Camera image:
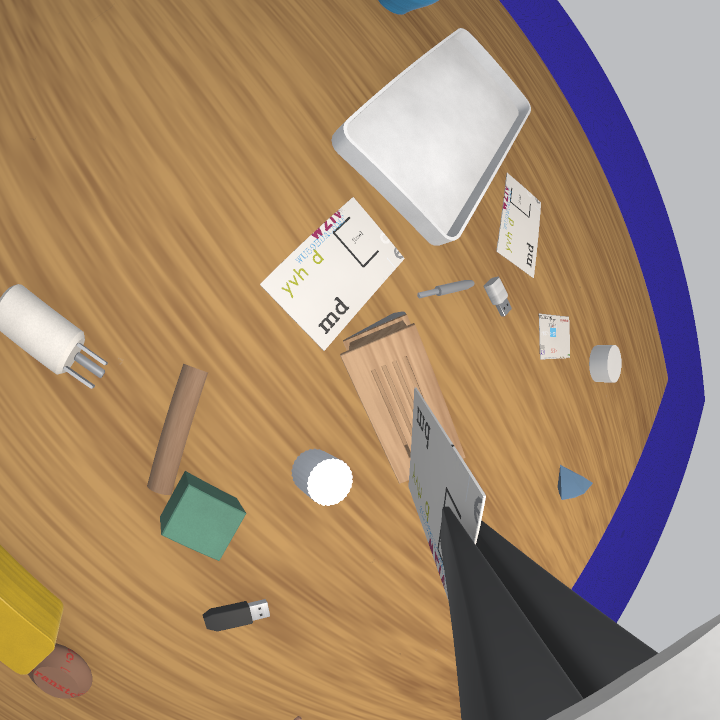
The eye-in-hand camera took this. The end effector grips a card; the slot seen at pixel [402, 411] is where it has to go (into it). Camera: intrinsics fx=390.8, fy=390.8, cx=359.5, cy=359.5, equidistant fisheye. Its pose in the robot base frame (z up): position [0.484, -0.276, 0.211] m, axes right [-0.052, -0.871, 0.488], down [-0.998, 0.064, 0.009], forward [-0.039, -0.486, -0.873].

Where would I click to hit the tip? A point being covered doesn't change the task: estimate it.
(412,440)

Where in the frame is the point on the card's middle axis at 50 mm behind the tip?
(439,500)

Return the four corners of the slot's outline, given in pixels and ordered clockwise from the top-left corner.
(381,367), (385,365), (422,452), (418,453)

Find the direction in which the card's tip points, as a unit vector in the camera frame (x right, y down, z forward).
[-0.09, -0.27, 0.96]

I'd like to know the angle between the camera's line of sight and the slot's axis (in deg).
23°

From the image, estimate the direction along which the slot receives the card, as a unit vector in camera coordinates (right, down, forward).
[0.00, -0.25, 0.97]

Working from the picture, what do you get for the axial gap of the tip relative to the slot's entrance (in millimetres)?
23.7 mm

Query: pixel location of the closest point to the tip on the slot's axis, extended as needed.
(408,430)

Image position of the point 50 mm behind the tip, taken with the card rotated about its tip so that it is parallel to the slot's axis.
(428,499)

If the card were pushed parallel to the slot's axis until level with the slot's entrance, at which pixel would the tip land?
(406,420)

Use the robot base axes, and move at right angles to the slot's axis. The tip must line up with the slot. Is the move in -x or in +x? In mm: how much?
+x, 5.1 mm

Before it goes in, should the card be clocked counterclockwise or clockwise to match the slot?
counterclockwise

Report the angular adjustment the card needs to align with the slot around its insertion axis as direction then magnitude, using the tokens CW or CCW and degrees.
CCW 23

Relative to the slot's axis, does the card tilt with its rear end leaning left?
No

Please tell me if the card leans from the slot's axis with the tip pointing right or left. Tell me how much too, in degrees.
Left, 4°

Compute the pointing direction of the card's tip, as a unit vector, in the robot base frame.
[0.23, -0.41, -0.88]

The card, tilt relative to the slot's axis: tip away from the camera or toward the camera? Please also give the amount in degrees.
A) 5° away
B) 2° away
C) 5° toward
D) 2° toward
D

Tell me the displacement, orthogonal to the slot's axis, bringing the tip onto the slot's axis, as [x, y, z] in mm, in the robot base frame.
[5.1, 2.3, -0.1]

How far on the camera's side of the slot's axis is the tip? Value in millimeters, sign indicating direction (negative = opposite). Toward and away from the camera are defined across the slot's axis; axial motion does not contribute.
-5.6

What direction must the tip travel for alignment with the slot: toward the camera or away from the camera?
Toward

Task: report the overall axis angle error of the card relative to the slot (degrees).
5°
